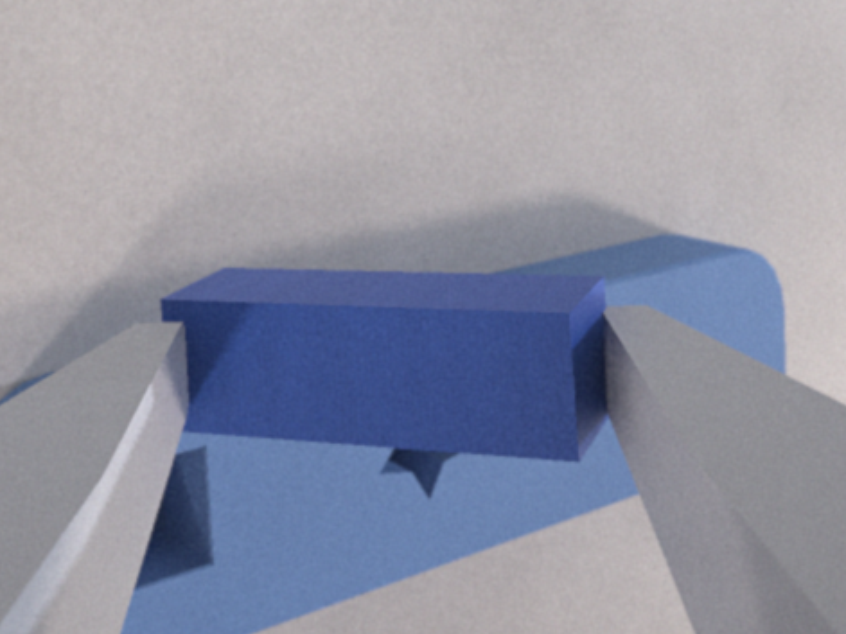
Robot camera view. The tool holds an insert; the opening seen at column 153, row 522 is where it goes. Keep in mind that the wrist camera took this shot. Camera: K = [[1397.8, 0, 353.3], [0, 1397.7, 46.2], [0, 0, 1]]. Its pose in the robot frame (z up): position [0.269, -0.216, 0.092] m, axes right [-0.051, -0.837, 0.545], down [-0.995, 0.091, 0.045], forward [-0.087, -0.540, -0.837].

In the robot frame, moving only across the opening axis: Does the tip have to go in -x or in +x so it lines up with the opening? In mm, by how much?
-x, 17.8 mm
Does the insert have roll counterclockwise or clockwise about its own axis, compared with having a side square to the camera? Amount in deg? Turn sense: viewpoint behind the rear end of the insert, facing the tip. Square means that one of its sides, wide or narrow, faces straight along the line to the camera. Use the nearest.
Counterclockwise, 18 degrees
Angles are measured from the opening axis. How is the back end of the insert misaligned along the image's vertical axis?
Tilted up
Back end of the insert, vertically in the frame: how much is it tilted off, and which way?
4°, up
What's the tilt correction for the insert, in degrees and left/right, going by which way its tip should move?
34° right
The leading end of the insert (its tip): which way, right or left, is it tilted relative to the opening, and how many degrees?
Left, 34°
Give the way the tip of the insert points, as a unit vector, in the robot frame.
[-0.03, 0.56, -0.83]
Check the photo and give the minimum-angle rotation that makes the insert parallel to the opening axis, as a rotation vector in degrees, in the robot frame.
[-34, -2, 0]
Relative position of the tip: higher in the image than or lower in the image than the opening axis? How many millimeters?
Higher, 17.8 mm
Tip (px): [198, 346]
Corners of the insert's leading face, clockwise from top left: [160, 299], [224, 267], [234, 388], [171, 431]
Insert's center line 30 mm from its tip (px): [581, 364]
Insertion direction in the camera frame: [-0.54, -0.05, 0.84]
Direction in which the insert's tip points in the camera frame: [-0.92, 0.04, 0.40]
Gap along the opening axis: 11.0 mm
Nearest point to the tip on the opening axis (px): [213, 569]
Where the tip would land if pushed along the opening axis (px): [139, 316]
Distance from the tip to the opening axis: 17.8 mm
